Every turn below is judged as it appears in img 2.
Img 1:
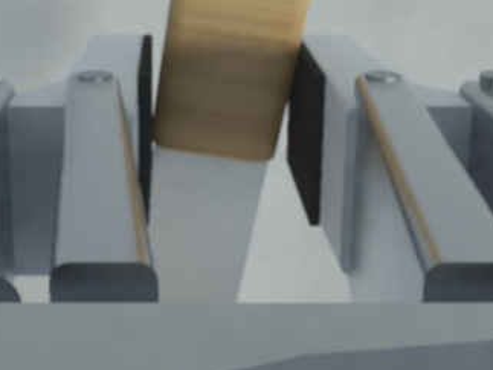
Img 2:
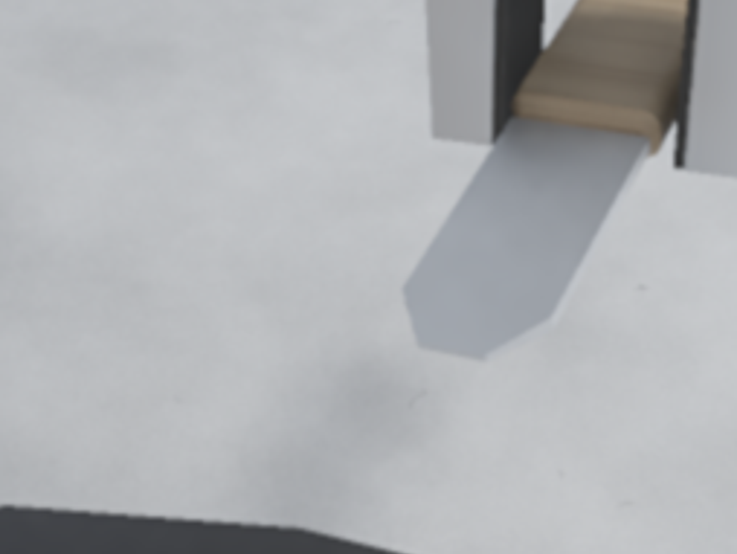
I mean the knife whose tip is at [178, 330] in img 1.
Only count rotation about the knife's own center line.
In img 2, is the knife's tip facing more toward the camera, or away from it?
toward

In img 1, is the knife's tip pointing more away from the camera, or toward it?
away

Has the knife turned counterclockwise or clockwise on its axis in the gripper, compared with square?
counterclockwise

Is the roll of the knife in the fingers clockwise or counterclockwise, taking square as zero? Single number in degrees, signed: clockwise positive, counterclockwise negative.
-4
